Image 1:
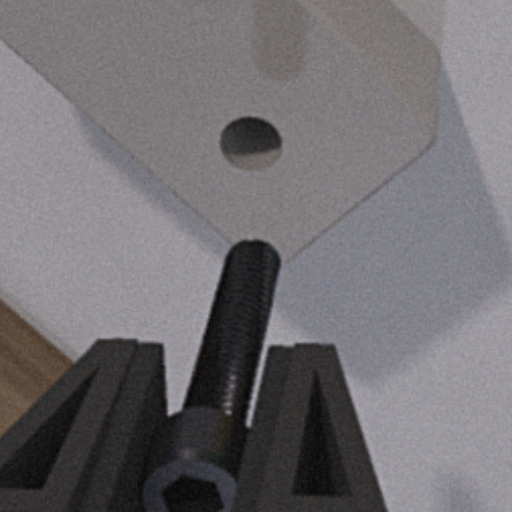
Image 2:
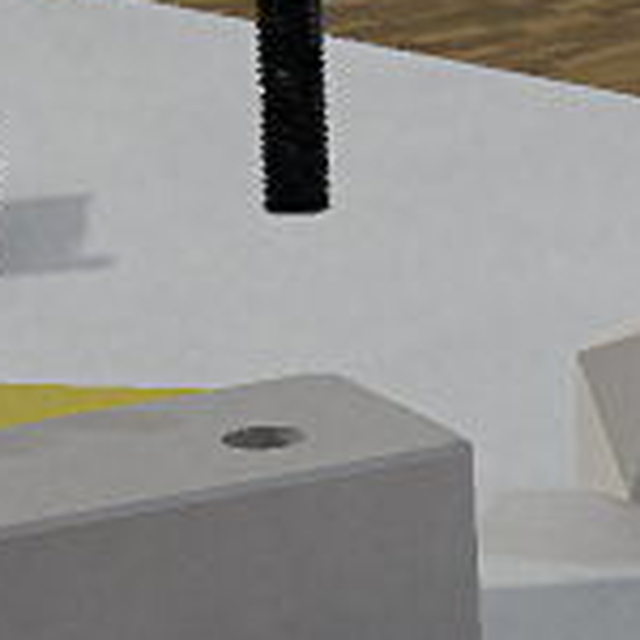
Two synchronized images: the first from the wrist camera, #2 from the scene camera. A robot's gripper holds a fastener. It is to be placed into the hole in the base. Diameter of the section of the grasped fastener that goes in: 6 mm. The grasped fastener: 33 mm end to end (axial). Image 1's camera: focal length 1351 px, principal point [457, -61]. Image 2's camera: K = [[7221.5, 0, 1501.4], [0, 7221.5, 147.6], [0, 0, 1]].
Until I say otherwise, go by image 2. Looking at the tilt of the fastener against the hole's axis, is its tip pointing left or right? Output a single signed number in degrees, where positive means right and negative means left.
-1
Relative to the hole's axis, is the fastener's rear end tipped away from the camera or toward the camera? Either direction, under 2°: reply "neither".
neither
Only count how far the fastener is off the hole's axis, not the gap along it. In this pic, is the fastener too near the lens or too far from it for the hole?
Too far
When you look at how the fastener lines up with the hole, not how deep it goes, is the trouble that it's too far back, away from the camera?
Yes
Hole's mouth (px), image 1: [251, 144]
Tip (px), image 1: [253, 261]
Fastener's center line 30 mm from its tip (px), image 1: [200, 470]
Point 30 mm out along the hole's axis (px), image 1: [203, 297]
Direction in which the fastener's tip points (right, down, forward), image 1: [0.01, -0.36, 0.93]
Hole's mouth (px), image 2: [265, 437]
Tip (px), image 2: [297, 208]
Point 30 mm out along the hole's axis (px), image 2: [246, 95]
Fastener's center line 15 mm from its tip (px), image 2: [289, 36]
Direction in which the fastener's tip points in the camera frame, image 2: [0.00, 0.97, 0.24]
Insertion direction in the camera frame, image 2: [0.01, 0.97, 0.24]
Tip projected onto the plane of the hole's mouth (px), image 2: [309, 428]
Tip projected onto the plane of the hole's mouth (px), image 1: [278, 166]
